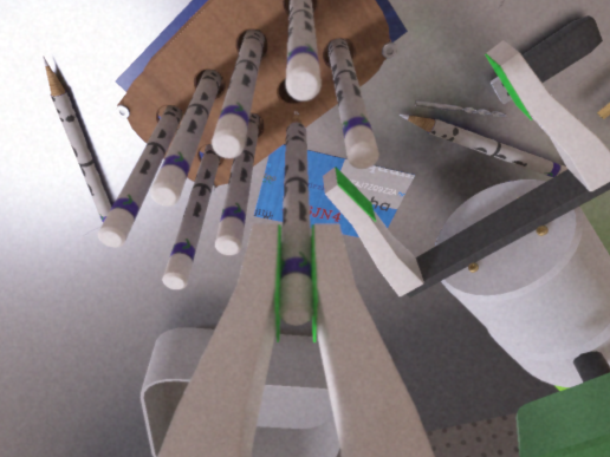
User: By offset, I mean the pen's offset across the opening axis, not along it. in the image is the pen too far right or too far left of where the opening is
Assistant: too far right
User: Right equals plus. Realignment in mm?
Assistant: -1.8 mm
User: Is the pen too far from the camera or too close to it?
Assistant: Too far from the camera, by 6.3 mm.
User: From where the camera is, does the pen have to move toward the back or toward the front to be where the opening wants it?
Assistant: front
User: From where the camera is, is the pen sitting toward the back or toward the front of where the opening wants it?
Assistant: back
